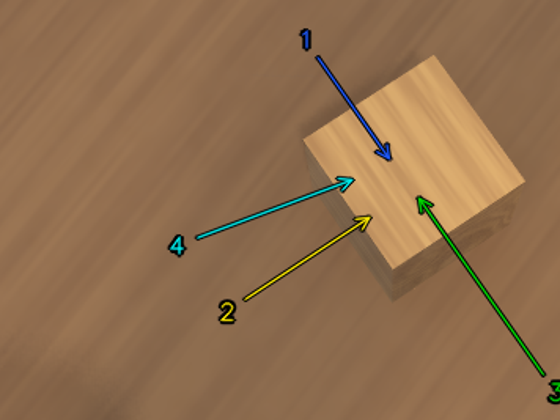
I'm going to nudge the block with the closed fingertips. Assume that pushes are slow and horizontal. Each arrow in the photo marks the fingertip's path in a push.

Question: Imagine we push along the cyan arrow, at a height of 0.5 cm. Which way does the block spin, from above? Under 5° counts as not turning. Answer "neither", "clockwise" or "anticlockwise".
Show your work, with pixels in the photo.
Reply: The push goes from [197, 237] to [351, 180].
In the photo, it goes mostly right.
The center of mass is at [412, 184]. Projected to the push's height, it's at [411, 199].
The push's line passes above the center of mass.
Pushing right, above the center of mass, turns it clockwise.
Answer: clockwise
